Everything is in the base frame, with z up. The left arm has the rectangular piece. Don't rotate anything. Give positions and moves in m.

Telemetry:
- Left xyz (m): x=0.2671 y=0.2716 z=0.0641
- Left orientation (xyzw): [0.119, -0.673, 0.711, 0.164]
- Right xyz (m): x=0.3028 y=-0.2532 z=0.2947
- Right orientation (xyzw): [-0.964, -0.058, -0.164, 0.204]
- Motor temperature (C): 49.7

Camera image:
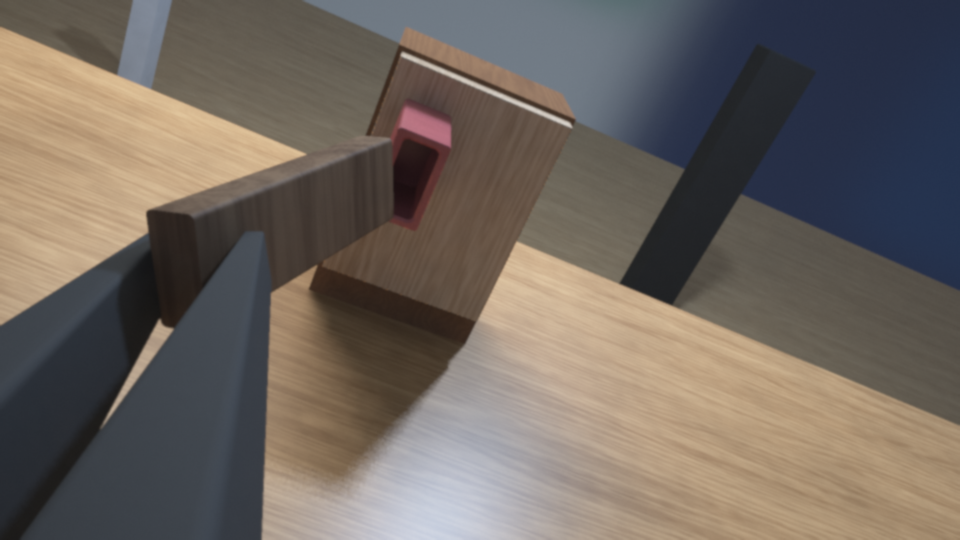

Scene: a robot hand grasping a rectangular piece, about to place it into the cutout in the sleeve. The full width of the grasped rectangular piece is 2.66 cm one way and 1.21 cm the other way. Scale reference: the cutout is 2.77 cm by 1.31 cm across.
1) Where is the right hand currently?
x=0.3028 y=-0.2532 z=0.2947
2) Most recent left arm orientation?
[0.119, -0.673, 0.711, 0.164]
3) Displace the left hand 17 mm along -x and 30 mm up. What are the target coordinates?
x=0.2501 y=0.2716 z=0.0941
